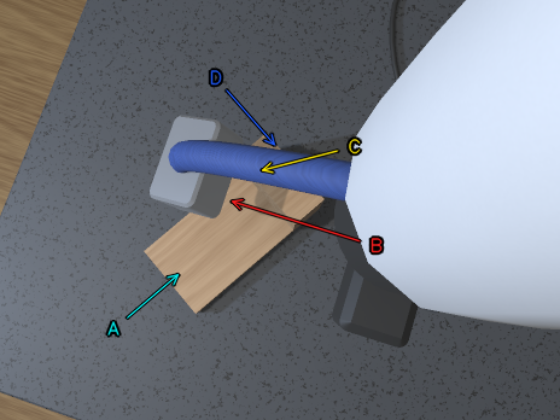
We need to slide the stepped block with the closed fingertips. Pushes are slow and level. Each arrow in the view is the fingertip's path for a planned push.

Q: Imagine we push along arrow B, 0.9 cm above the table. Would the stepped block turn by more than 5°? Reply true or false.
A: true
